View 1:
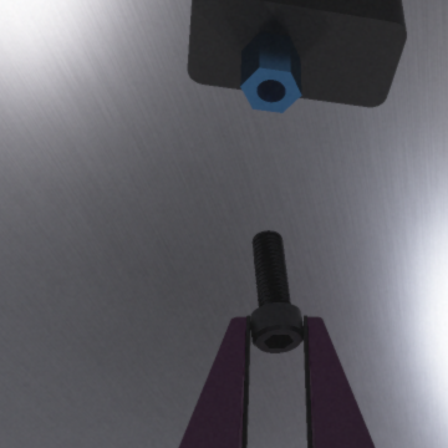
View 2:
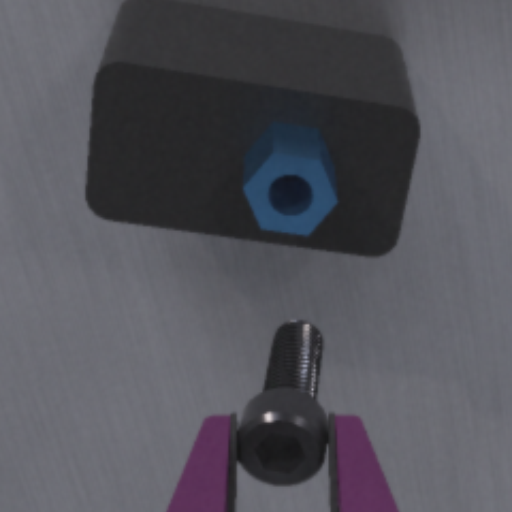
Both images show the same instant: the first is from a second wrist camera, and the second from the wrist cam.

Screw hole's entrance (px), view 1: (271, 91)
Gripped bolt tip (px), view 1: (267, 239)
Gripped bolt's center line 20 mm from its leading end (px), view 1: (277, 327)
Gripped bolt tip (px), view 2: (298, 340)
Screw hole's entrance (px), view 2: (290, 195)
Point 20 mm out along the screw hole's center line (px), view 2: (291, 258)
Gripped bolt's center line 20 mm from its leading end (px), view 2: (282, 436)
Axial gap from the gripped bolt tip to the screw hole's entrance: 4.18 cm
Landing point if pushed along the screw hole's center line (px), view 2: (295, 194)
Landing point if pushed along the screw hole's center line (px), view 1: (268, 91)
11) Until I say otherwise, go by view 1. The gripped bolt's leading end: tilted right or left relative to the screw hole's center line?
Left
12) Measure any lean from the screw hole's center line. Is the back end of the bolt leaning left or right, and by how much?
Right, 5°
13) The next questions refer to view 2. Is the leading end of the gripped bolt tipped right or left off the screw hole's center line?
Right
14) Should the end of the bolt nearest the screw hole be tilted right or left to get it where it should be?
left
